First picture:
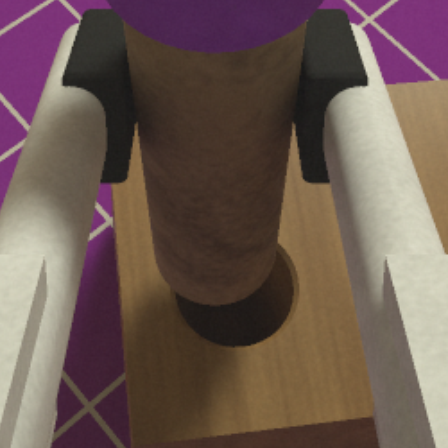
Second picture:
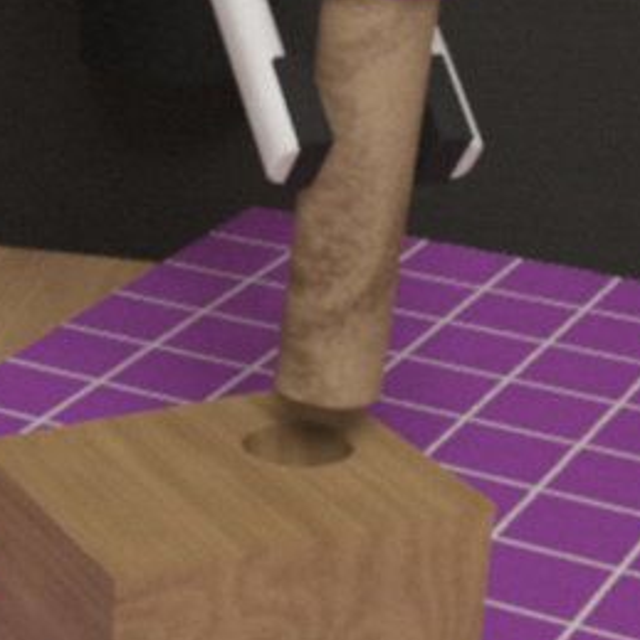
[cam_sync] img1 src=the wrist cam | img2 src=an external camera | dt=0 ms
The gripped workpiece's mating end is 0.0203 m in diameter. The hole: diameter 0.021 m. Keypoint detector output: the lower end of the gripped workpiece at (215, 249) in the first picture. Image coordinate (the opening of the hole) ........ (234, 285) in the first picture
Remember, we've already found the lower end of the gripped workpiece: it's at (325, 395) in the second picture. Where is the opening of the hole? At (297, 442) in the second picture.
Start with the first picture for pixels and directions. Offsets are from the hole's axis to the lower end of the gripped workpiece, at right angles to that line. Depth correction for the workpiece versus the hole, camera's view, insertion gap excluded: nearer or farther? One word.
nearer

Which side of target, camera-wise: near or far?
Far.

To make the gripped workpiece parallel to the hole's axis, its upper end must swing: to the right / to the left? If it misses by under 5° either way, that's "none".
none

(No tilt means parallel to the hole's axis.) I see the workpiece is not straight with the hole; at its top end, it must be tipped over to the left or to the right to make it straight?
It must be tipped to the right.

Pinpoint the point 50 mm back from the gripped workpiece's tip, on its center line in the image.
(215, 101)

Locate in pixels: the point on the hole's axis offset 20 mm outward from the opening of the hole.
(244, 242)

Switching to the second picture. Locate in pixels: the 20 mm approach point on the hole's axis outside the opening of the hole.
(303, 347)

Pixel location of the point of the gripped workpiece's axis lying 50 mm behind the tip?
(360, 144)

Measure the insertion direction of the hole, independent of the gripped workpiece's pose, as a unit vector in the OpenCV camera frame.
[0.00, 0.90, 0.43]

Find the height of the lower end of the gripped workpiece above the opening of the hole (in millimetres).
10.5 mm

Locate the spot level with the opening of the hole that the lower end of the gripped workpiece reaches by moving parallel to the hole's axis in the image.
(321, 445)

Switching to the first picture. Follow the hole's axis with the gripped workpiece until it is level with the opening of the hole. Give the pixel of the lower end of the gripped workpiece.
(211, 271)

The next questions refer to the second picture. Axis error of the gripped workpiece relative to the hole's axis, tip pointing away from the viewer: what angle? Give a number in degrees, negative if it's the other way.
-1.1
